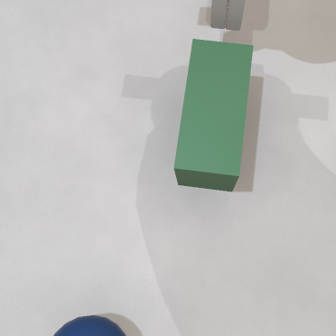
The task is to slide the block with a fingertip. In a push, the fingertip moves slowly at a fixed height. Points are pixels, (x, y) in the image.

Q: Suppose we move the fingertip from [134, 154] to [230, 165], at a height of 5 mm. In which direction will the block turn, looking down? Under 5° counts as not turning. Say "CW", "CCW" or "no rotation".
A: CCW
